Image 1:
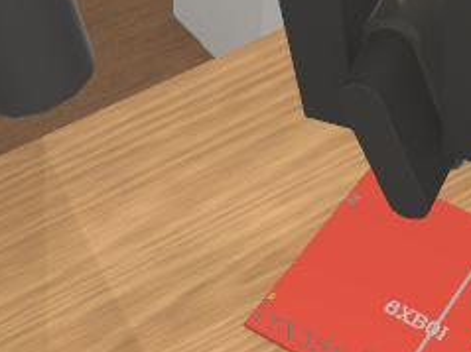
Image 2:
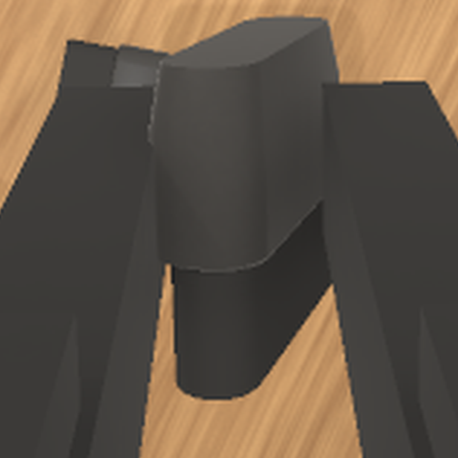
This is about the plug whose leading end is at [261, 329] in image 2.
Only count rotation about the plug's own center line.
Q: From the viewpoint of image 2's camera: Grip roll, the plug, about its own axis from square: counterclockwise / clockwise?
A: clockwise
